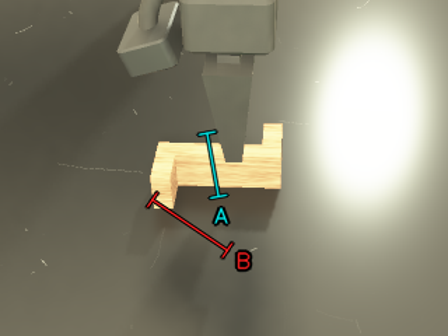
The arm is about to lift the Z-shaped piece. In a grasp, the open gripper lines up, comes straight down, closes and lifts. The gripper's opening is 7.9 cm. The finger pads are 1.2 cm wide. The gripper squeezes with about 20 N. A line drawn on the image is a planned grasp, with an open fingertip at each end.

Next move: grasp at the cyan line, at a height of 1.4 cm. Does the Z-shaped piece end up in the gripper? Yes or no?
Yes
